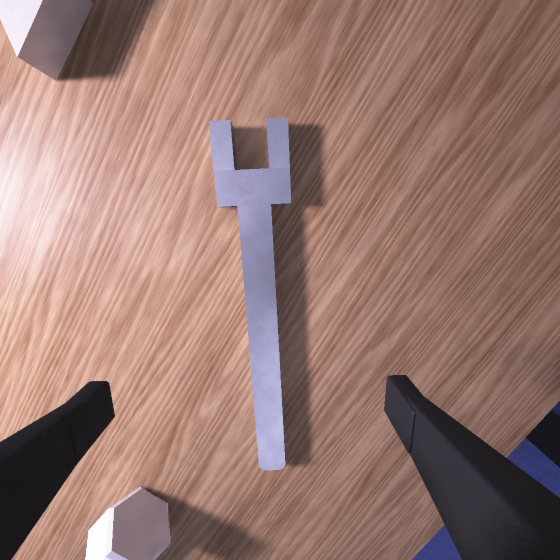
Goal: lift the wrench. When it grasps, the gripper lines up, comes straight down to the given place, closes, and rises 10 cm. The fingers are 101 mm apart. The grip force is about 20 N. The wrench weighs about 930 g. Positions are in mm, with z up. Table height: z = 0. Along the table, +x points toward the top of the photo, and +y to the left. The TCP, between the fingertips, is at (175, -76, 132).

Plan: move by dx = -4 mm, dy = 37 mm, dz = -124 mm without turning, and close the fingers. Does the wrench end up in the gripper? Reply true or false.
true
